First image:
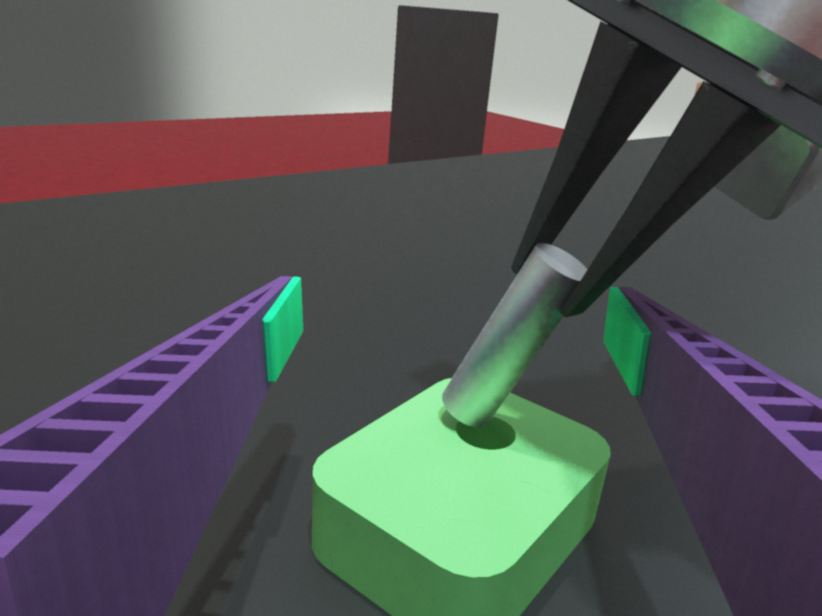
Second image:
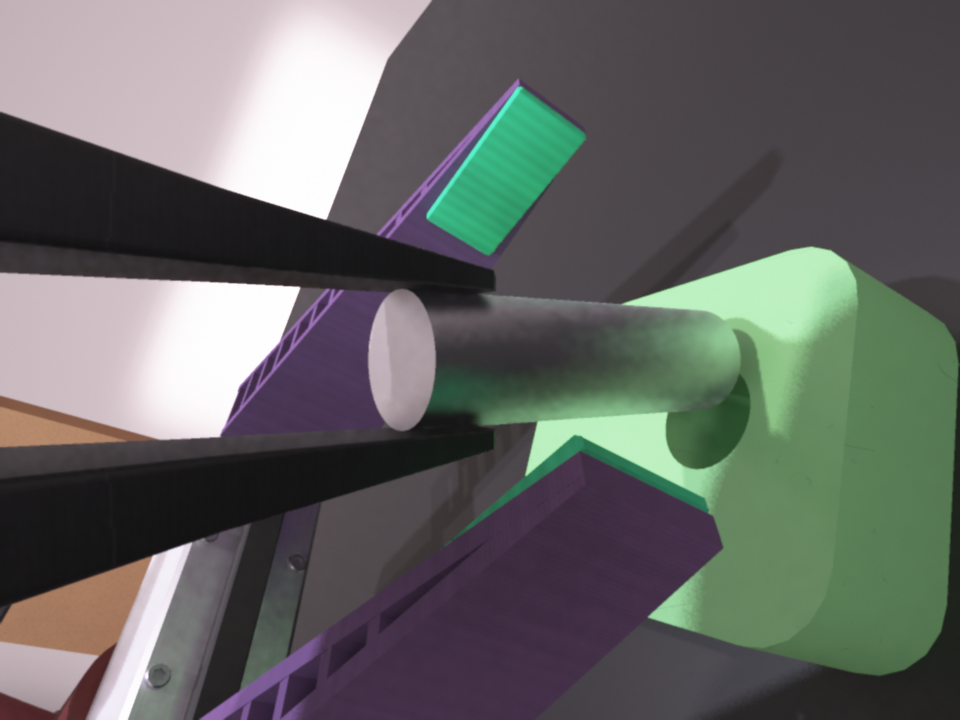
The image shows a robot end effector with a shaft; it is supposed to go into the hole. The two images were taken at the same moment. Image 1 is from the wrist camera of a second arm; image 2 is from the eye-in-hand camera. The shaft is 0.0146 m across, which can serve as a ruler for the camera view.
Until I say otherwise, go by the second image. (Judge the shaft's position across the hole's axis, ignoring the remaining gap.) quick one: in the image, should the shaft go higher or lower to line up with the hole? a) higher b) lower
b

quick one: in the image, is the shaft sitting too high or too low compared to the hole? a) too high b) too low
a

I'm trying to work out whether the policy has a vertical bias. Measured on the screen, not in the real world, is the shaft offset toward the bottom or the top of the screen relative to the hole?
Top

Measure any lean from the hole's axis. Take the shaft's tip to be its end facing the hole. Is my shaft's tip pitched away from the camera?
Yes.

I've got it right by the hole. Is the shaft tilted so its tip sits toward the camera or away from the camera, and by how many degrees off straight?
Tip away from the camera, 15°

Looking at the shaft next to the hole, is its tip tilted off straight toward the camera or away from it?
Its tip is tilted off away from the camera.

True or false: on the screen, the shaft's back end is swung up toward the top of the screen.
False

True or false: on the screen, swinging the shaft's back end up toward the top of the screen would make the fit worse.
False

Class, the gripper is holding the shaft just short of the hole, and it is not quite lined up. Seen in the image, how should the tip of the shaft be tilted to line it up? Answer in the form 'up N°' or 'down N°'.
down 16°

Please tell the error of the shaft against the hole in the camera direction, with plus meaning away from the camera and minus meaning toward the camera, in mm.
+2 mm

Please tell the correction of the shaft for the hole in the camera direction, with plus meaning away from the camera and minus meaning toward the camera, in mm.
-2 mm

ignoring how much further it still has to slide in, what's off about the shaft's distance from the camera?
it's too far
